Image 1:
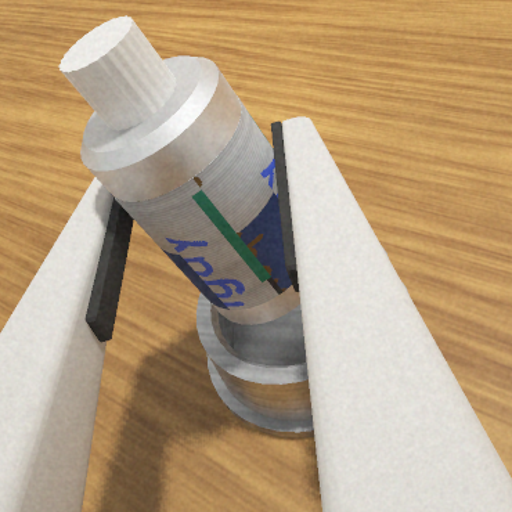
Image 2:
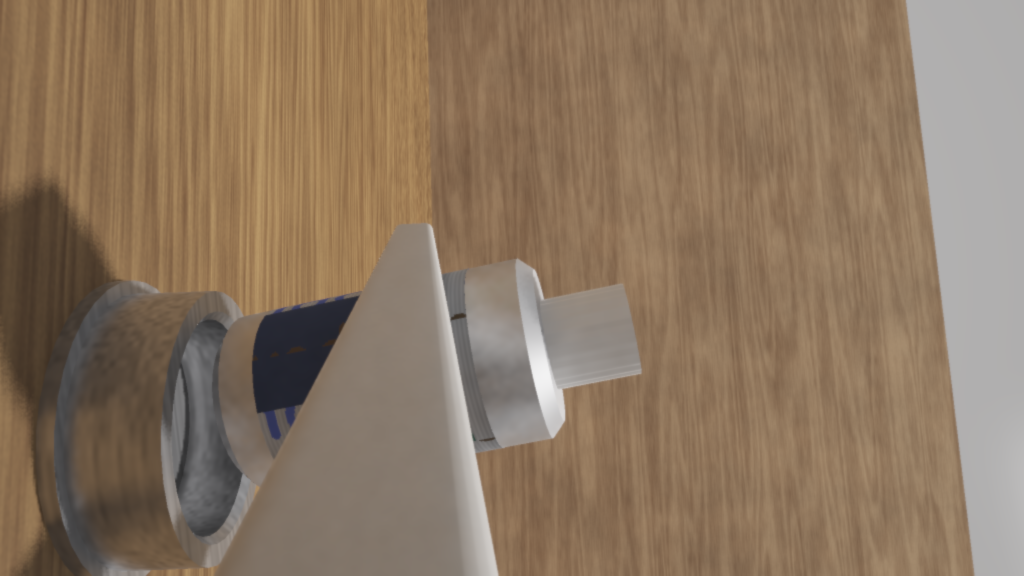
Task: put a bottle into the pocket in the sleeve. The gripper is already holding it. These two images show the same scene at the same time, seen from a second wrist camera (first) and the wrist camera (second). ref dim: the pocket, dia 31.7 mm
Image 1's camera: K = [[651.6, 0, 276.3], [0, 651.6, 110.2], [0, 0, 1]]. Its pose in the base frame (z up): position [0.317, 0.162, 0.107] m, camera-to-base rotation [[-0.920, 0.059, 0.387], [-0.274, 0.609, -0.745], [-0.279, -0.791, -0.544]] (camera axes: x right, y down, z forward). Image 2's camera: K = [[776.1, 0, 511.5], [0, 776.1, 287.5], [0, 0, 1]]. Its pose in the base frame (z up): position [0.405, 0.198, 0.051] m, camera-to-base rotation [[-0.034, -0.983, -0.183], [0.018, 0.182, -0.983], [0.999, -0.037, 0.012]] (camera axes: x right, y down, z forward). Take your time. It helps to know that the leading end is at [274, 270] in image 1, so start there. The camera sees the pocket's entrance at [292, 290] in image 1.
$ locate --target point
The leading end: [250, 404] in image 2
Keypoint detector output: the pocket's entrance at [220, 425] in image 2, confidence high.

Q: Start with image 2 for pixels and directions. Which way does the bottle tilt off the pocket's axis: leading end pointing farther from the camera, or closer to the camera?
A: Farther

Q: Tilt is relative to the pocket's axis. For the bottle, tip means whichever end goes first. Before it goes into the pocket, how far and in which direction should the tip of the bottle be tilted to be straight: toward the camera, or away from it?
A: 8° toward the camera

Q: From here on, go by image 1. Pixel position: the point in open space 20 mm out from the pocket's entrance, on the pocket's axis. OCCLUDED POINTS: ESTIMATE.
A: [262, 218]

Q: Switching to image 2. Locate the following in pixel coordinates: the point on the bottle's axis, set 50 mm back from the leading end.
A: [578, 338]

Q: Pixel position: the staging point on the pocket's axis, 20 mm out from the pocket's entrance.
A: [354, 419]

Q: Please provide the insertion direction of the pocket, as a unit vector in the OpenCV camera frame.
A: [-1.00, 0.04, -0.01]

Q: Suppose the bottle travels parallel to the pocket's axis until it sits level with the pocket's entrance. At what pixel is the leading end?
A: [221, 405]

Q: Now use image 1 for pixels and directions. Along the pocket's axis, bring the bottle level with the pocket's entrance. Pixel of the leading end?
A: [281, 284]
